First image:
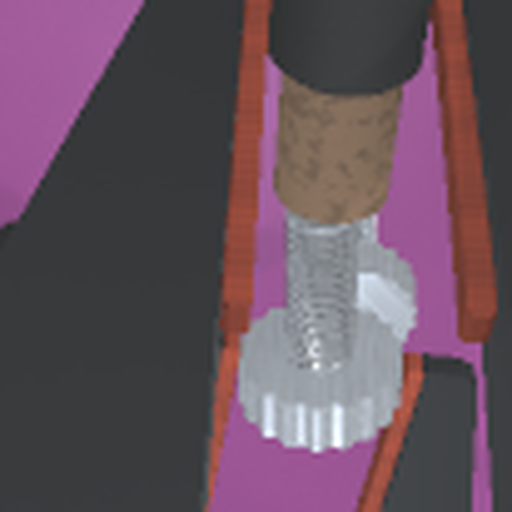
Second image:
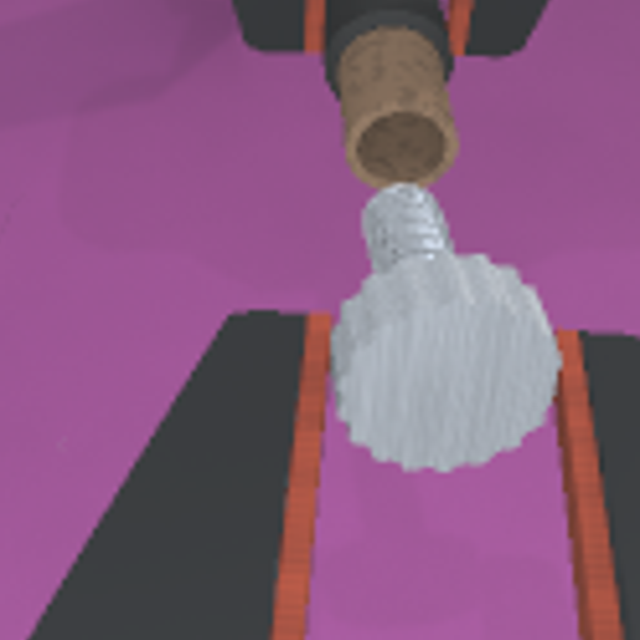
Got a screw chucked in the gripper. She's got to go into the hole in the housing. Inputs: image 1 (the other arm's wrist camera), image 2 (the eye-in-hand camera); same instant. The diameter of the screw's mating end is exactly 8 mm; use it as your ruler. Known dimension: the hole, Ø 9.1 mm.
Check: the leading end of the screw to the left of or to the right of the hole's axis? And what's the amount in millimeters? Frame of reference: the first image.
left, 0.6 mm

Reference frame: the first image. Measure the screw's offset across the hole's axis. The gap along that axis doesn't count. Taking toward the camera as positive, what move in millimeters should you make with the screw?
3.8 mm

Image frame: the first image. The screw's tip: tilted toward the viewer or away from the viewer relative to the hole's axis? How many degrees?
away, 5 degrees

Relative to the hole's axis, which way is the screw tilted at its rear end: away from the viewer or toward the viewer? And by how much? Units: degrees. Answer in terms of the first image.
toward, 5 degrees
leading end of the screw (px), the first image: [322, 209]
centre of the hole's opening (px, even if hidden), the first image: [331, 186]
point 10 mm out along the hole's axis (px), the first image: [323, 259]
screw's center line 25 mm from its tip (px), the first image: [319, 381]
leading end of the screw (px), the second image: [400, 215]
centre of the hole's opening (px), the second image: [401, 148]
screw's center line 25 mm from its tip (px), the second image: [447, 375]
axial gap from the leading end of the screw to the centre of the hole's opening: 6.3 mm
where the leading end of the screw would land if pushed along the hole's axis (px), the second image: [395, 178]
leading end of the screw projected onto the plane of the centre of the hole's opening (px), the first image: [327, 162]

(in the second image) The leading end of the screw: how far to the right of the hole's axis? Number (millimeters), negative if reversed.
-1.1

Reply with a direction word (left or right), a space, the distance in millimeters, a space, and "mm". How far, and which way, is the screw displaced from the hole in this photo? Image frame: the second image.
left 1.1 mm
